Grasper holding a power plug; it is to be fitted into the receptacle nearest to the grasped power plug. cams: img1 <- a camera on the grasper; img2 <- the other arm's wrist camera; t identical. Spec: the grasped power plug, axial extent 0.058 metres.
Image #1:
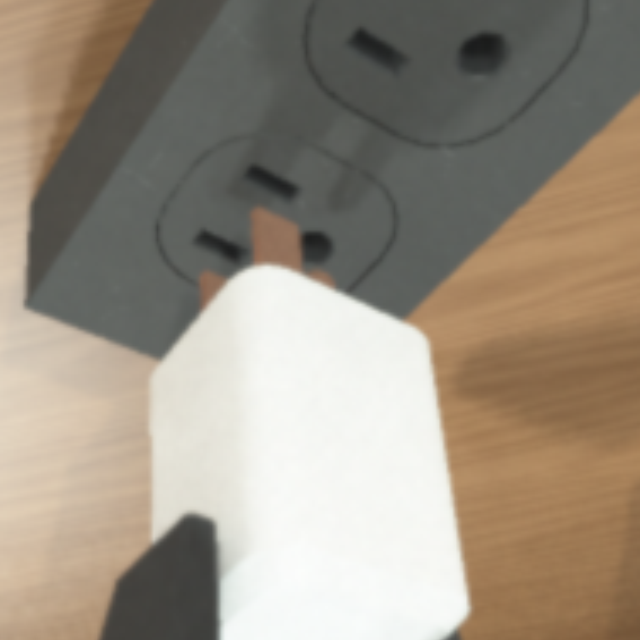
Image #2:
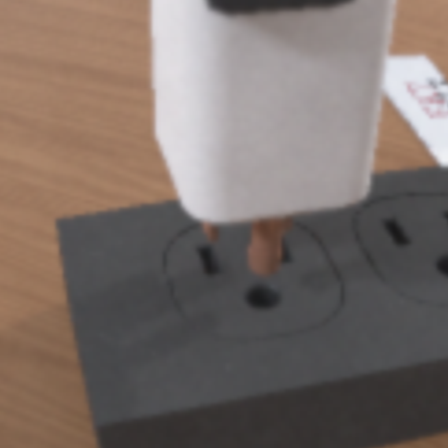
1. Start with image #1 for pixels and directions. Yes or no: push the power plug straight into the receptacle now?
Yes. It's lined up and straight, so push it straight in.
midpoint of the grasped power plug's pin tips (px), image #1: (279, 264)
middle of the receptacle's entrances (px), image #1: (277, 232)
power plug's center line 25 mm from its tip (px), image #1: (292, 412)
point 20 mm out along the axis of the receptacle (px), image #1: (286, 344)
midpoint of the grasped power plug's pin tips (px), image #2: (254, 245)
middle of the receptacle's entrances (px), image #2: (252, 273)
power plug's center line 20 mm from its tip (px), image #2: (259, 144)
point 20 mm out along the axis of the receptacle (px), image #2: (257, 177)
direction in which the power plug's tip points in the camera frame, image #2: [-0.01, 0.65, 0.76]
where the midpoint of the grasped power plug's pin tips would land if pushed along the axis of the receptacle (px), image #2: (252, 272)
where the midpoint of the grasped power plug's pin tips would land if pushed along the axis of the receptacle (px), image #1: (277, 231)
